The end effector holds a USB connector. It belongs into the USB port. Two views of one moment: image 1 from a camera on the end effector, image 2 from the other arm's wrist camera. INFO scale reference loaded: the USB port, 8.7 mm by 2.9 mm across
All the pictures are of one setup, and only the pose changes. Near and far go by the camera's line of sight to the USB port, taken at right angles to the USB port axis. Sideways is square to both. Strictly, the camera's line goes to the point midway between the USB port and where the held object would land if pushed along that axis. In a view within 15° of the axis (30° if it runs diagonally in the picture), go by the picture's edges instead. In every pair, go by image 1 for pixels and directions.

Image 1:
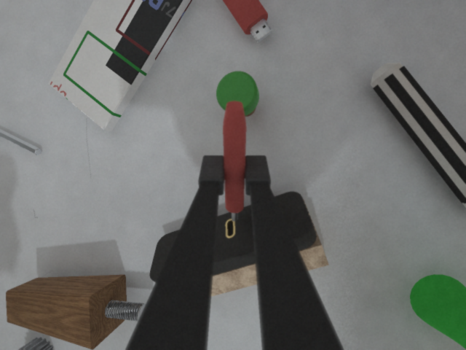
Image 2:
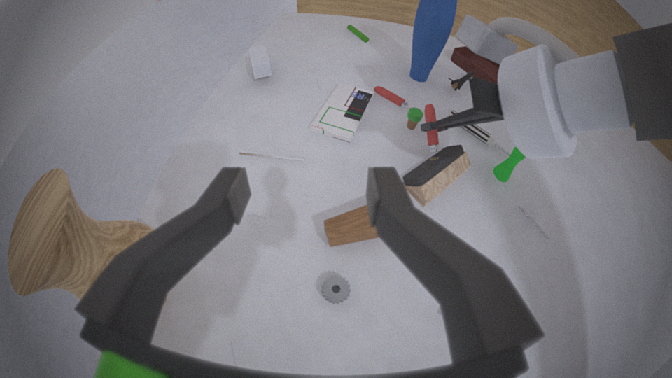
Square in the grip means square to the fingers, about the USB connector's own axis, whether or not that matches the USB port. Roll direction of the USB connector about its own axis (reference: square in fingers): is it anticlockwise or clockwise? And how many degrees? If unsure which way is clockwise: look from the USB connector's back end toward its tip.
0°

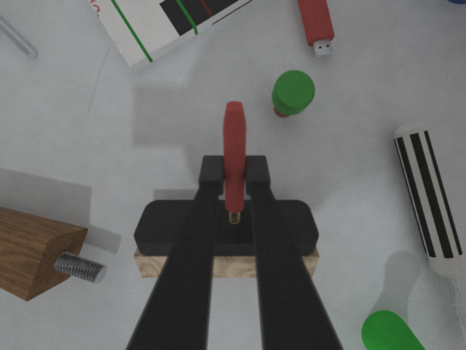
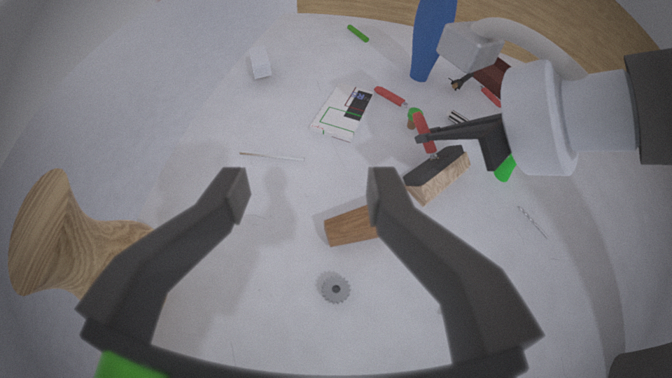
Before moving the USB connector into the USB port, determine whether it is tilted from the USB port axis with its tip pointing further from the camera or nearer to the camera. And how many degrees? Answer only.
0°
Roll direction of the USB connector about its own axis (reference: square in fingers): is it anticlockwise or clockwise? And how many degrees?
0°
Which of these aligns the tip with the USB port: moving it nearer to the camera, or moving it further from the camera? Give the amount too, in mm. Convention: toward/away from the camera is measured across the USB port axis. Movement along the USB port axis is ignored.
0.0 mm

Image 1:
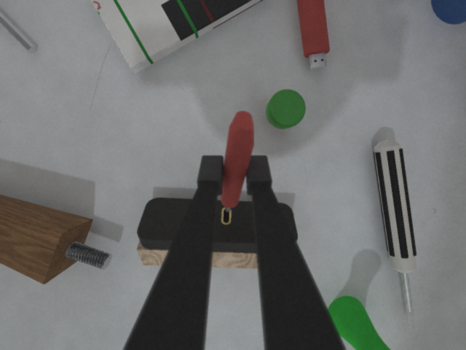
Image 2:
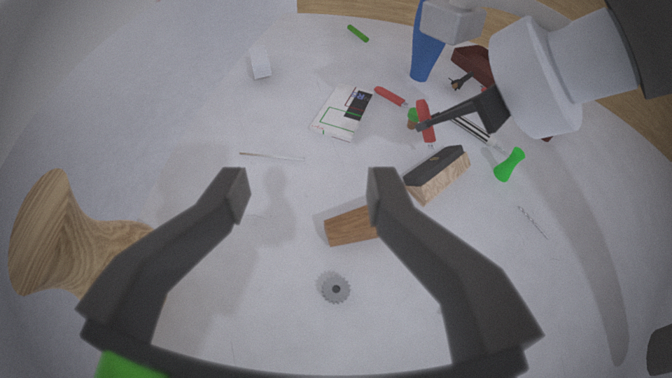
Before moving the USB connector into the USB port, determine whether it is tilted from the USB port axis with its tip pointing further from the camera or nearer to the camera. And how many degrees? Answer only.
8° further
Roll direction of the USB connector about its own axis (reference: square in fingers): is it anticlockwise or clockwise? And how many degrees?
5° anticlockwise
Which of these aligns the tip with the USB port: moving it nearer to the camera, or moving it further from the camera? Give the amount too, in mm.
1.6 mm further

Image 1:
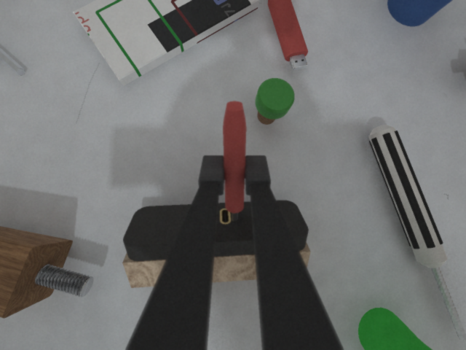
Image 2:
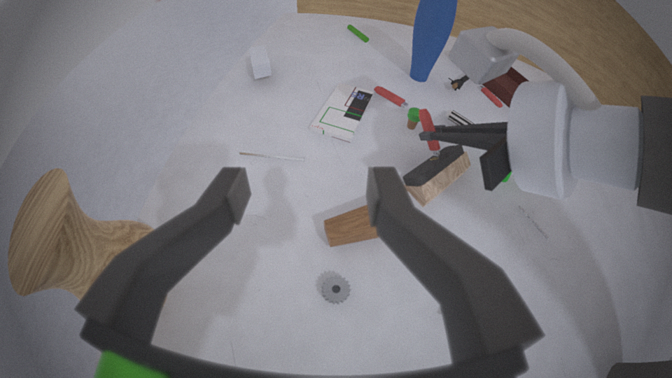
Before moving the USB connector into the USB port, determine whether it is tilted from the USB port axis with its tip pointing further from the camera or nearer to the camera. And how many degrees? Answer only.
6° further
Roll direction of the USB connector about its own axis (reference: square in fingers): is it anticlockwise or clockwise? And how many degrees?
0°
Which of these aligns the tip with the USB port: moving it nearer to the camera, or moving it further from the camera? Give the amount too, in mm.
0.6 mm further

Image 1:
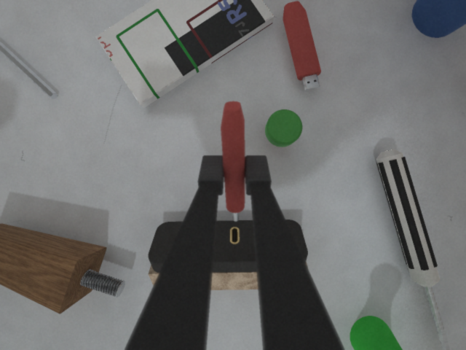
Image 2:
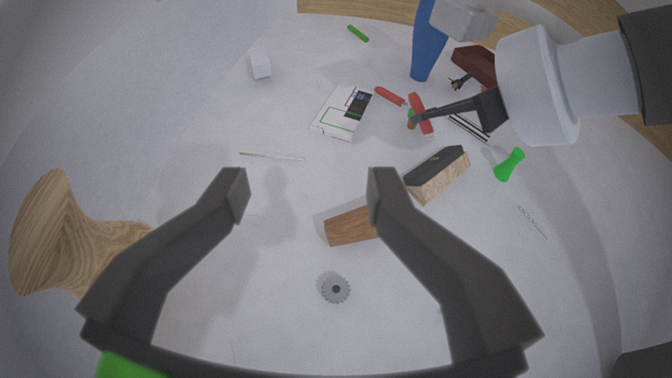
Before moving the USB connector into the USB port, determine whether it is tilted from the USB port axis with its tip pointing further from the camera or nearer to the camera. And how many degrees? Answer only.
0°
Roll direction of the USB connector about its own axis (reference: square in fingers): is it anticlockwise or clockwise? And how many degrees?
4° clockwise
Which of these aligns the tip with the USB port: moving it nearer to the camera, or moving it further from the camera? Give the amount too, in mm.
4.3 mm further

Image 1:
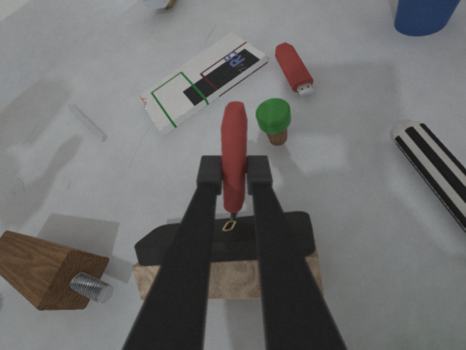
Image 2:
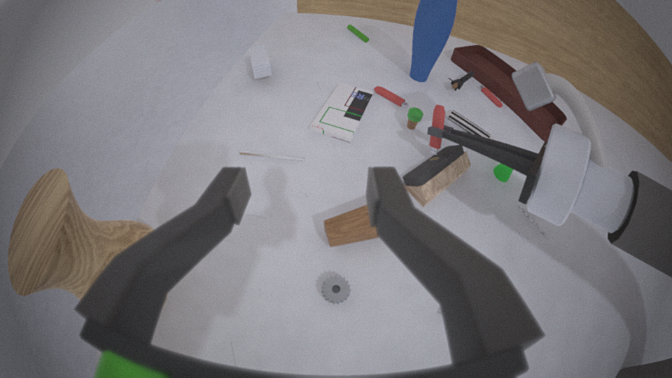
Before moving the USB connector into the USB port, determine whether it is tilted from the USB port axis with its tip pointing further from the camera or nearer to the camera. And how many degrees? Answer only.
28° further
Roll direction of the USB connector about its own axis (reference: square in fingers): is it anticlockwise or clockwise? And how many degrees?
14° clockwise
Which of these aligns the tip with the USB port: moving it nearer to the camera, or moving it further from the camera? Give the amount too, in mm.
0.3 mm nearer
